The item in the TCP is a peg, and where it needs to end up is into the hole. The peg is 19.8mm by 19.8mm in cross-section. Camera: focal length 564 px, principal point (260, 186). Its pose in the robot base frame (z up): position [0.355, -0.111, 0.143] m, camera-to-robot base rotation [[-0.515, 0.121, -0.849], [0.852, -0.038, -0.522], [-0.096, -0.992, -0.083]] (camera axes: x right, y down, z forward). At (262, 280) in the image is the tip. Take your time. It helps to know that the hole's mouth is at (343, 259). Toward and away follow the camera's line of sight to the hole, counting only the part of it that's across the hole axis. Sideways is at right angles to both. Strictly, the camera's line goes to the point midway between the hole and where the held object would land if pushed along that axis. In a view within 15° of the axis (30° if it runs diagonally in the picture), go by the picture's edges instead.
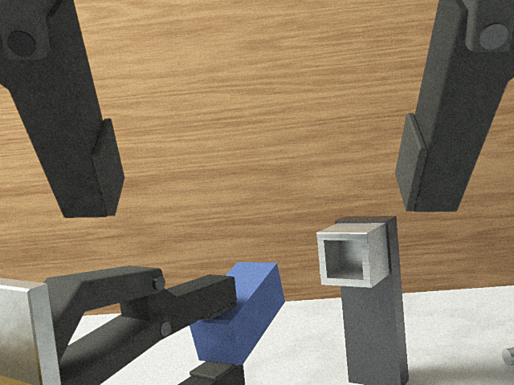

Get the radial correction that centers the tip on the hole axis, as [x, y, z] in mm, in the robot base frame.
[0.0, 19.8, -0.7]
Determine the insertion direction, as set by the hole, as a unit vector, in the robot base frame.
[-1.00, 0.00, 0.00]
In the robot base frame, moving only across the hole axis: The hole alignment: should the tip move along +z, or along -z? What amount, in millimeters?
-z, 0.7 mm
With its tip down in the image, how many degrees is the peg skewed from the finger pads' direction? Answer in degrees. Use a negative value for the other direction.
-13
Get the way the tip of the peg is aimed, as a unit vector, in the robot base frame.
[-0.96, -0.09, 0.25]
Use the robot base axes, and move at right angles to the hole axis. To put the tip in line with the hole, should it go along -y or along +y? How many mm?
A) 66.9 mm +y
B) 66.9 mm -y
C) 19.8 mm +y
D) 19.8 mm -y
C
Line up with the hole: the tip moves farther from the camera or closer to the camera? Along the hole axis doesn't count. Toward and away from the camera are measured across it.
closer
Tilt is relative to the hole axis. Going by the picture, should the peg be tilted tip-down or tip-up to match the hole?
tip-down
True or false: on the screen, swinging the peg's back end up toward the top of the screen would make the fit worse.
False
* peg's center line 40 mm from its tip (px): (222, 331)
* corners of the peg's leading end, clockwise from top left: (240, 263), (276, 263), (283, 298), (248, 297)
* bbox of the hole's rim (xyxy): [323, 239, 363, 279]
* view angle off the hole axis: 27°
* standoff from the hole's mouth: 47.1 mm
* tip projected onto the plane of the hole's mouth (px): (308, 257)
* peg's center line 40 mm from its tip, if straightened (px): (209, 307)
